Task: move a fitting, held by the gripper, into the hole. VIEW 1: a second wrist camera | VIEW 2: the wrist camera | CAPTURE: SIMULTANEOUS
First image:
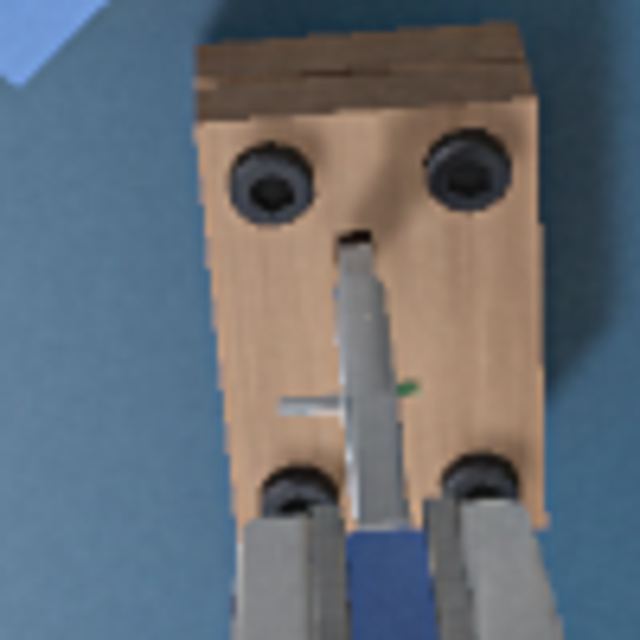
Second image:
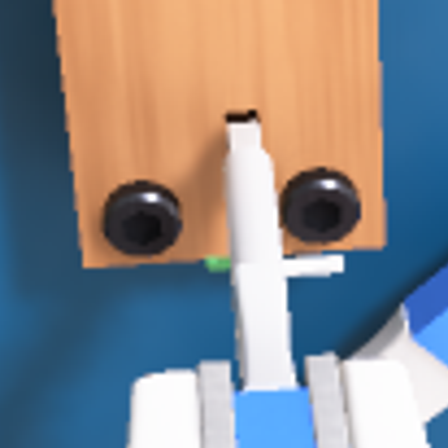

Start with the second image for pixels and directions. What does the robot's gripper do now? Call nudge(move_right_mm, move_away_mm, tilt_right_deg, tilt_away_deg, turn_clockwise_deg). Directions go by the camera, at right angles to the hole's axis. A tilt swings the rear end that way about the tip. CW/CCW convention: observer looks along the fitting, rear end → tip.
nudge(0.0, 0.1, 0, 0, 0)
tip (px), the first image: (356, 264)
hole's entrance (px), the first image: (355, 253)
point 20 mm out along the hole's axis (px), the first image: (372, 426)
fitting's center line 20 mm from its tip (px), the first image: (374, 441)
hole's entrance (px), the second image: (243, 131)
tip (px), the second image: (244, 141)
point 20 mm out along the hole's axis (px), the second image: (259, 297)
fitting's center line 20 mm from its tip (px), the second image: (260, 308)
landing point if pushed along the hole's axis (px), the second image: (243, 130)
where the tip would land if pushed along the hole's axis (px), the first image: (355, 253)
